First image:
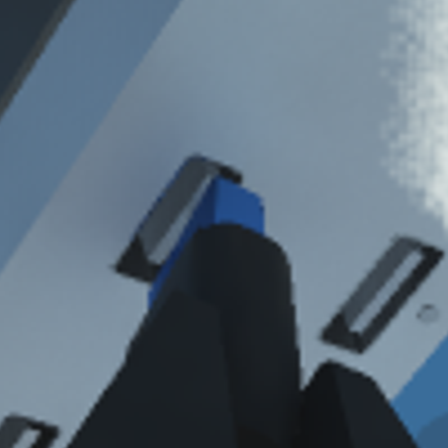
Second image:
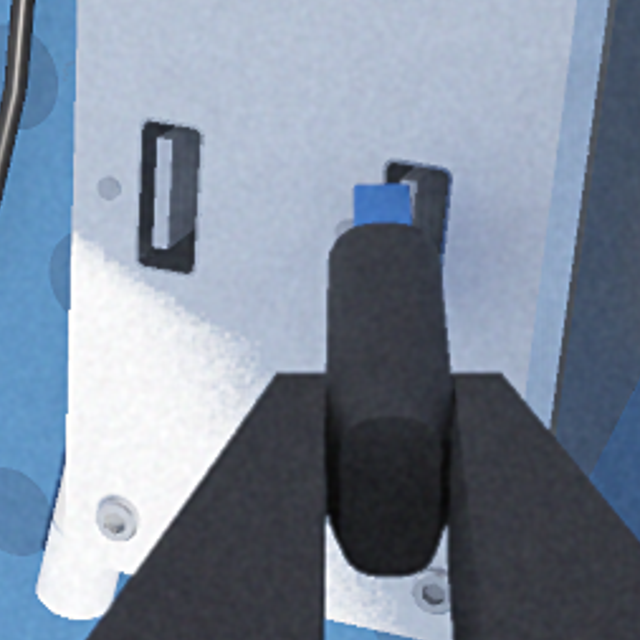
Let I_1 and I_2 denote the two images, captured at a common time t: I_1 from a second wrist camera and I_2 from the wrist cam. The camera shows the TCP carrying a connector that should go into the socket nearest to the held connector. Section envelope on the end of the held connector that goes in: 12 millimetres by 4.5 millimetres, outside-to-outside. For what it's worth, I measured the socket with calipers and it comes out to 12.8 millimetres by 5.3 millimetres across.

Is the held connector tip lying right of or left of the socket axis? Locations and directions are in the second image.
Left
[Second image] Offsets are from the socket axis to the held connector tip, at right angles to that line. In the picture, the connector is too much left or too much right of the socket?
Too much left
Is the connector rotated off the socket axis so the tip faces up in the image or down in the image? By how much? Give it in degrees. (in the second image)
8 degrees up
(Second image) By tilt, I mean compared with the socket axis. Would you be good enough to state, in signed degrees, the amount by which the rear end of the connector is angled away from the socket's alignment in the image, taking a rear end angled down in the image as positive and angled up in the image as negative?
+8°
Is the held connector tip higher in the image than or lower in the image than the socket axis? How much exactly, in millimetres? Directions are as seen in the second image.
0.3 mm lower
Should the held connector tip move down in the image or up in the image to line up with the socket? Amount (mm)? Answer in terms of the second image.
0.3 mm up
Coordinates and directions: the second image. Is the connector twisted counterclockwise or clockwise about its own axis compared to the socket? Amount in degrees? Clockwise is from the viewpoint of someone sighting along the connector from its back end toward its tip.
4 degrees counterclockwise
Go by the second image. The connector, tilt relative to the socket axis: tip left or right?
Left
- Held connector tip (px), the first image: (204, 245)
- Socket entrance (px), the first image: (177, 223)
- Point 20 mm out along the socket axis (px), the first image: (233, 391)
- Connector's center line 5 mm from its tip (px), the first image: (205, 272)
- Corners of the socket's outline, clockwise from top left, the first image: (191, 155), (245, 175), (163, 288), (110, 270)
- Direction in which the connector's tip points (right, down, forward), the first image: [0.00, -0.52, 0.85]
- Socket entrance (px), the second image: (410, 241)
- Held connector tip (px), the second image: (380, 251)
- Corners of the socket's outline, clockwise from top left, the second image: (387, 161), (449, 171), (433, 320), (373, 309)
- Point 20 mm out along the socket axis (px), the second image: (336, 317)
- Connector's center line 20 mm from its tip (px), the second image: (385, 367)
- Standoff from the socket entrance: 2.4 mm
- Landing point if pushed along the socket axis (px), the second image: (389, 243)
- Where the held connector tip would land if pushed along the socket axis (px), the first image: (198, 226)
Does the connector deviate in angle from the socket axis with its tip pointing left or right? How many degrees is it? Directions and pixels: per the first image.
8 degrees right
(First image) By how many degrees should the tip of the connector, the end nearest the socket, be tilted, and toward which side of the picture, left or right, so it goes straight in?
8° to the left
